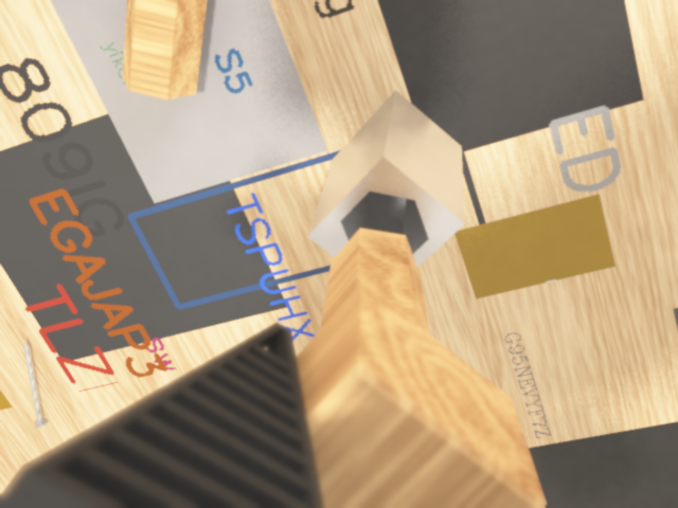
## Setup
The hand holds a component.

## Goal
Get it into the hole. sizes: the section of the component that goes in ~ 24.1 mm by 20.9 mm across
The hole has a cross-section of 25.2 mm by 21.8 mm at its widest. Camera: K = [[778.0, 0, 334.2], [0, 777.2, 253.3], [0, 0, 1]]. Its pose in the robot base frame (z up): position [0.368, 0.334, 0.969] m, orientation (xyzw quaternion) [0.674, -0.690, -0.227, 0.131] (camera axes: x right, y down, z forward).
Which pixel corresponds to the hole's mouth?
[384, 230]
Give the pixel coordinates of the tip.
[376, 268]
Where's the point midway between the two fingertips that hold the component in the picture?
[363, 392]
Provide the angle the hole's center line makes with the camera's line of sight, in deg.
28°
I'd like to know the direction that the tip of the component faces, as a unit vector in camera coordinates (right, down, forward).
[0.05, -0.32, 0.95]
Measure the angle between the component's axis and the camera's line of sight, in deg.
20°
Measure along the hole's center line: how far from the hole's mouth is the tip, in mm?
13.6 mm
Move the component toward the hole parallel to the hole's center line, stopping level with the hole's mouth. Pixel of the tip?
[379, 244]
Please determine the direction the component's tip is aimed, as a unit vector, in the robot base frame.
[-0.19, 0.08, -0.98]
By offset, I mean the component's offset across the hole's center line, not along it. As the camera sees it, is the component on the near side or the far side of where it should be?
the far side
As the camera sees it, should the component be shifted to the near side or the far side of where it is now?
the near side
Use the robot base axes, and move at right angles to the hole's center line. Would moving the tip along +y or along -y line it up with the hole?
-y
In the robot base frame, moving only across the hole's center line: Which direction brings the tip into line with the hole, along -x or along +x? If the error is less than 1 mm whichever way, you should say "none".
+x
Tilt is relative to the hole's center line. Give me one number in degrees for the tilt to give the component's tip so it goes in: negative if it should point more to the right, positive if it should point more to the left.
-3°
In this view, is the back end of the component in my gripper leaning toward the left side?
No
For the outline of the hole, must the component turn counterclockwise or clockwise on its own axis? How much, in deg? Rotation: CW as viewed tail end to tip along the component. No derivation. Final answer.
Clockwise, 2°
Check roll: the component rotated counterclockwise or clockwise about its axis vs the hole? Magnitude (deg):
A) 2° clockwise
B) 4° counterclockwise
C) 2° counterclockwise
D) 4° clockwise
C
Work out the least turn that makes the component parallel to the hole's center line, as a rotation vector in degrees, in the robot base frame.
[-5, -11, 0]
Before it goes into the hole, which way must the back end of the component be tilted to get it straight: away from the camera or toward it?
The back end must be tilted 11° away from the camera.
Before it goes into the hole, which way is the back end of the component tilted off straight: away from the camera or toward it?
The back end is tilted 11° toward the camera.
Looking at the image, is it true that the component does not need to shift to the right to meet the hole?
No
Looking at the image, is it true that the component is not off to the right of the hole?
Yes
